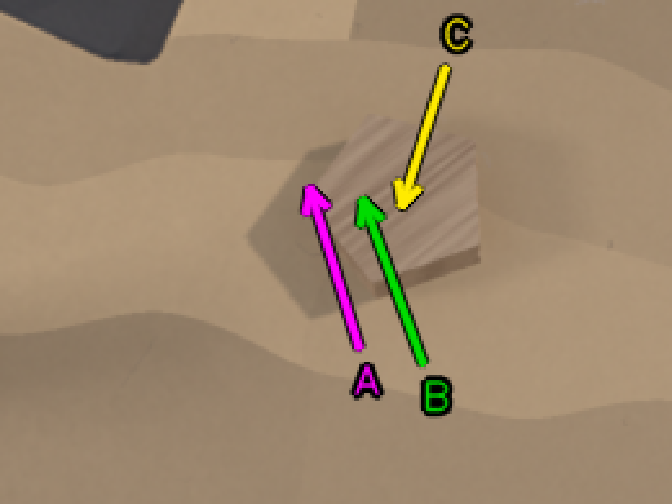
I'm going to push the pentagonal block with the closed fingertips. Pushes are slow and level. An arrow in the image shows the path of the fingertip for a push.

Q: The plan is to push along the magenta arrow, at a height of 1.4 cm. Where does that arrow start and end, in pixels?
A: From (358, 346) to (310, 189)

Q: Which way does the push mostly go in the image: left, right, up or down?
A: up

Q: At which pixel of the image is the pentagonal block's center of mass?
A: (401, 204)

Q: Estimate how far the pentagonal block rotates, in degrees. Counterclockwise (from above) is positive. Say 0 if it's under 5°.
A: -15
